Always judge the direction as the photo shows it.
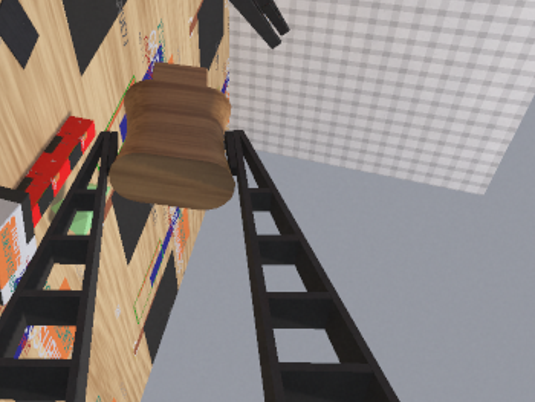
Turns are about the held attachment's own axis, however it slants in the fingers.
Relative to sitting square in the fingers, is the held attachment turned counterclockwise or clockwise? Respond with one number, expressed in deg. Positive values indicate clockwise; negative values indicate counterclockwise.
8
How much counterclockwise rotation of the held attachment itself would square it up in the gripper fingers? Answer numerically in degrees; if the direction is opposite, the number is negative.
8
